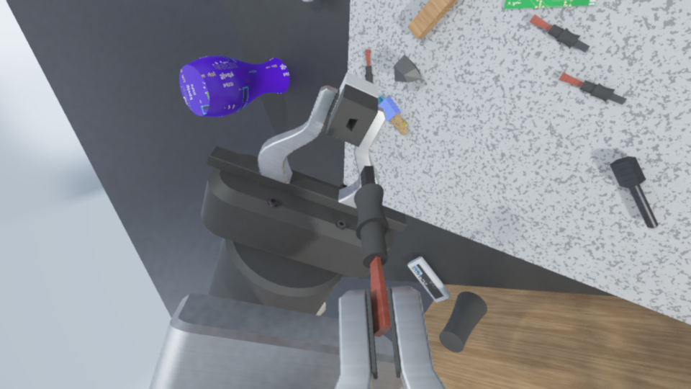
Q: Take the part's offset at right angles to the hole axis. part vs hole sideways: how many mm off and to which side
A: 6.4 mm, right

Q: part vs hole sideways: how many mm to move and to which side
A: 6.4 mm, left

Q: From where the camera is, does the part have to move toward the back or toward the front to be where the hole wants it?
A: front

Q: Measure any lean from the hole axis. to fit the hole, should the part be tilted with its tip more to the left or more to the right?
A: right

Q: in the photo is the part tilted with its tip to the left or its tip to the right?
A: left

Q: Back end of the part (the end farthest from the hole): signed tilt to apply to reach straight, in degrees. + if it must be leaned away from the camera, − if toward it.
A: -6°

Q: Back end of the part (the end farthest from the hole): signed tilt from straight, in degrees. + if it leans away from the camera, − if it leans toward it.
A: 6°
